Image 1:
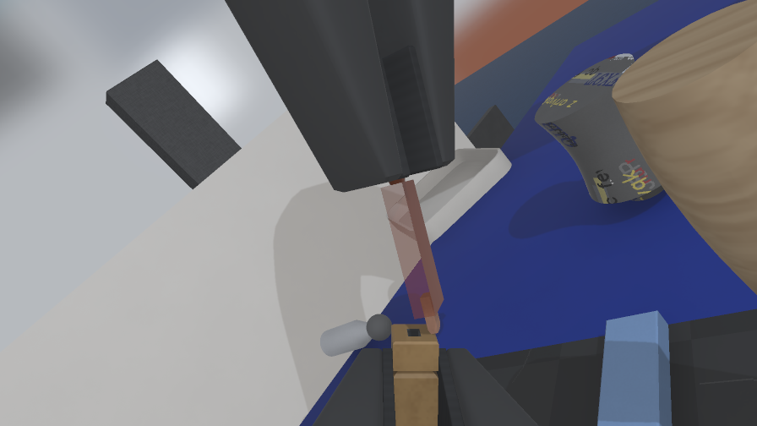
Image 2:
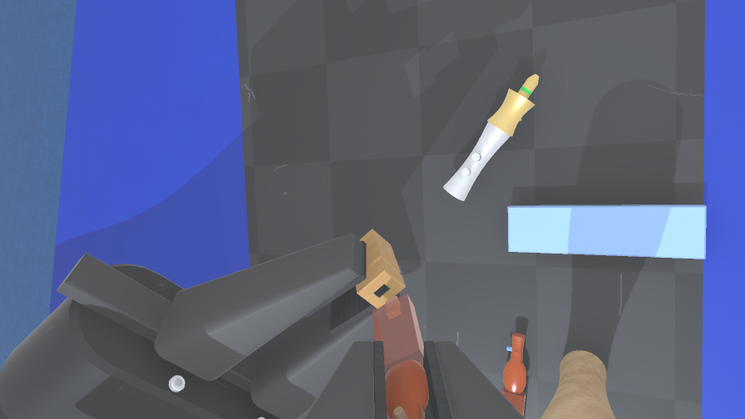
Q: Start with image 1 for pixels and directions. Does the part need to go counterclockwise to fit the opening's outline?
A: Yes
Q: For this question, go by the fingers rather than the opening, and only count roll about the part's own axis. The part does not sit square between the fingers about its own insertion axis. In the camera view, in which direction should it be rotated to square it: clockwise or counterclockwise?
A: Clockwise
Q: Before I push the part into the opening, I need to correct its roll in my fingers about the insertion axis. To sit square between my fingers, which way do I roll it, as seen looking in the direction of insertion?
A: Clockwise
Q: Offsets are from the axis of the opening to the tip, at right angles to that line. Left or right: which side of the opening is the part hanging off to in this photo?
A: right
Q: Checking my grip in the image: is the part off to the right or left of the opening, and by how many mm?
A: Right, 4 mm
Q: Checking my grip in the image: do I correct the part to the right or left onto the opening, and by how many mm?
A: Left, 4 mm
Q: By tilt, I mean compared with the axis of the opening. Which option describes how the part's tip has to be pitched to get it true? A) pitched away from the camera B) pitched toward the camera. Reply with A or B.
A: A
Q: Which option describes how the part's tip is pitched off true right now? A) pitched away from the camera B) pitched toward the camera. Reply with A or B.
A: B
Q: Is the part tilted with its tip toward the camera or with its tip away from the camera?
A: It's tilted 2° with its tip toward the camera.
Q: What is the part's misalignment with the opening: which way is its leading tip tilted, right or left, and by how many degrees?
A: Right, 15 degrees
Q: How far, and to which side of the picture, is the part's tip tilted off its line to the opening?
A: 15° to the right
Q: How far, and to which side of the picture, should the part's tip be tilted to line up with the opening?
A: 15° to the left
